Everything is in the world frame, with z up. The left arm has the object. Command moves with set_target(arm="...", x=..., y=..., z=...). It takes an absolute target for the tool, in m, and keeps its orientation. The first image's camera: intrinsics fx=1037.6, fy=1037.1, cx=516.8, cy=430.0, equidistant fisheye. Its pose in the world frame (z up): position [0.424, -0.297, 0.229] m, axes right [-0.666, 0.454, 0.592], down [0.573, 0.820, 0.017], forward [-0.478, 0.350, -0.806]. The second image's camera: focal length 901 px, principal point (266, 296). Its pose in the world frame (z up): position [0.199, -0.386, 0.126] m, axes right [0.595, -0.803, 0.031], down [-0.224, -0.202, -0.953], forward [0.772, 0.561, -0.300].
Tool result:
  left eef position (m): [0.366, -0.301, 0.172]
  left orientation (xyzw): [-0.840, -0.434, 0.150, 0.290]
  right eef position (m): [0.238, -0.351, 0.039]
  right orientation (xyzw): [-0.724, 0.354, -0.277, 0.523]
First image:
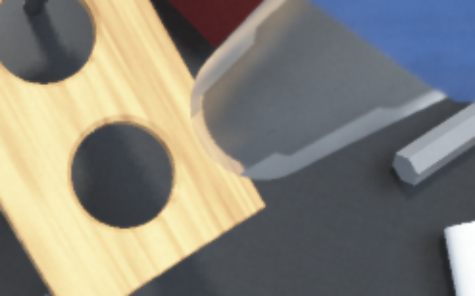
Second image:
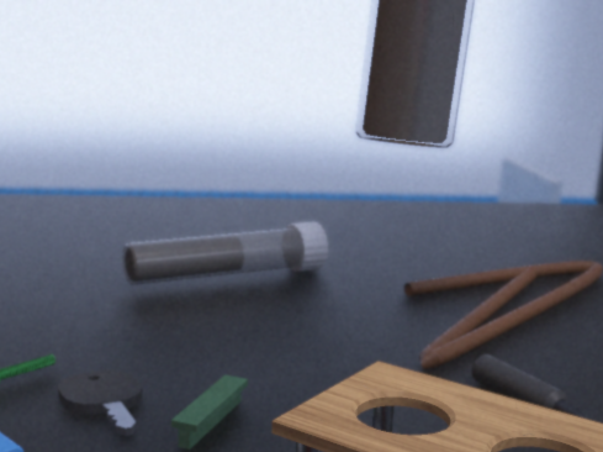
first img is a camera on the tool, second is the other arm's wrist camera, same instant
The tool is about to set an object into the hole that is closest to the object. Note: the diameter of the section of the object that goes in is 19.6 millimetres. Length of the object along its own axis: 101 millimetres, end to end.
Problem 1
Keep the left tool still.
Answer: set_target(arm="left", x=0.366, y=-0.301, z=0.172)
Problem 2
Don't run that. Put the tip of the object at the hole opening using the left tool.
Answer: set_target(arm="left", x=0.367, y=-0.305, z=0.115)
